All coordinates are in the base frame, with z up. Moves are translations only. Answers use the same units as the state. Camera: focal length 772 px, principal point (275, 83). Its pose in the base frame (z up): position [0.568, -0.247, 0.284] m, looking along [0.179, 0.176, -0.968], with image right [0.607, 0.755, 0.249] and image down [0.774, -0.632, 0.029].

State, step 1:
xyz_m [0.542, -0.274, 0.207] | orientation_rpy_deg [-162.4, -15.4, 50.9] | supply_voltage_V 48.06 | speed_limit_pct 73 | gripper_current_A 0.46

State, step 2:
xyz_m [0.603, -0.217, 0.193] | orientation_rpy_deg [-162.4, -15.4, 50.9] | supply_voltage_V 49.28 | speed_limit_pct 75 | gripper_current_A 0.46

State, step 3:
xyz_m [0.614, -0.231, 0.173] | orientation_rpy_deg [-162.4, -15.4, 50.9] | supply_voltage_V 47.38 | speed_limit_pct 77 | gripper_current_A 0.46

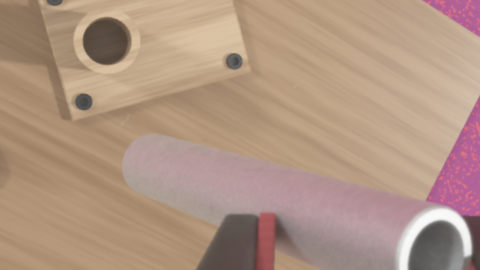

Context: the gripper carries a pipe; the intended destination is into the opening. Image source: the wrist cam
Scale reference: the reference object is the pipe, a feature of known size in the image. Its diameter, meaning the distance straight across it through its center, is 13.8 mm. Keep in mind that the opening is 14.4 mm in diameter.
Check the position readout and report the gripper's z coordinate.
0.173 m
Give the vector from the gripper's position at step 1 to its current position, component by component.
[0.072, 0.043, -0.034]
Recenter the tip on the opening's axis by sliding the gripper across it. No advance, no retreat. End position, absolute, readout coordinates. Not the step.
[0.587, -0.218, 0.173]
